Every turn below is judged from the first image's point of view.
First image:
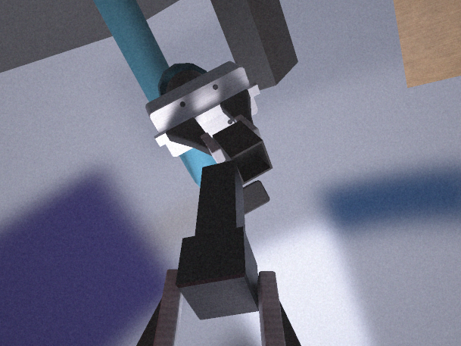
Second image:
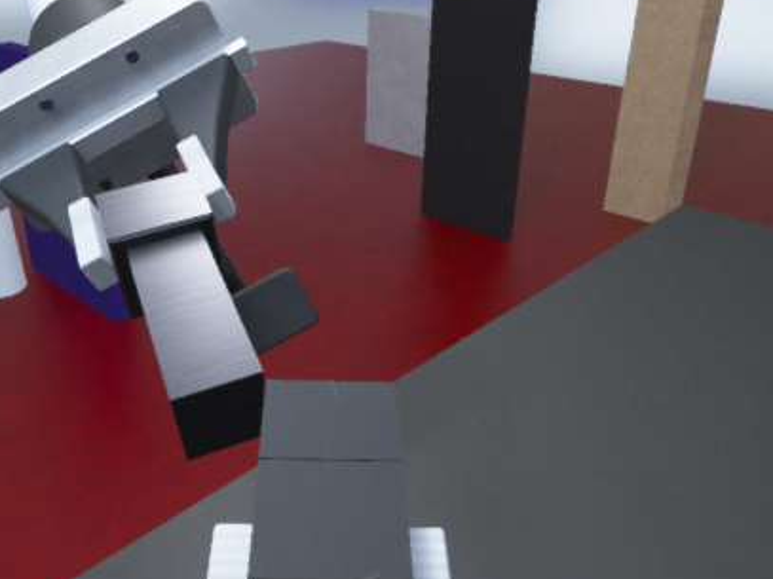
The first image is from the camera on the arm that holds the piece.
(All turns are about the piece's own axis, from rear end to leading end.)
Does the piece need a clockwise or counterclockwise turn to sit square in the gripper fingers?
Clockwise

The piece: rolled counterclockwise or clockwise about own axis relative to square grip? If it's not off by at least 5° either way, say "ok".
Counterclockwise
